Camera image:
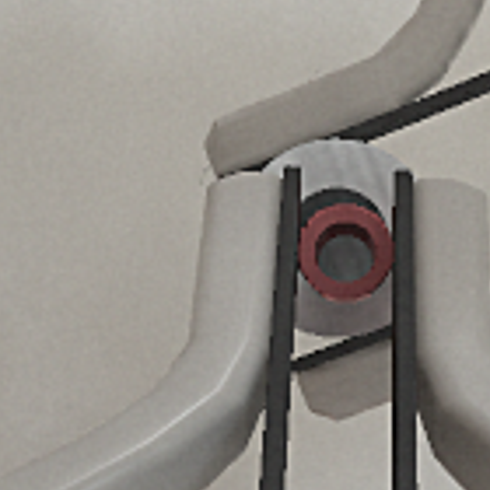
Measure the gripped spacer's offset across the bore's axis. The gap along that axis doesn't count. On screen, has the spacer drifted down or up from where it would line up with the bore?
Down
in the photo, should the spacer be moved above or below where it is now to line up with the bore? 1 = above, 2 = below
1
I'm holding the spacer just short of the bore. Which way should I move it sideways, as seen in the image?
Left.
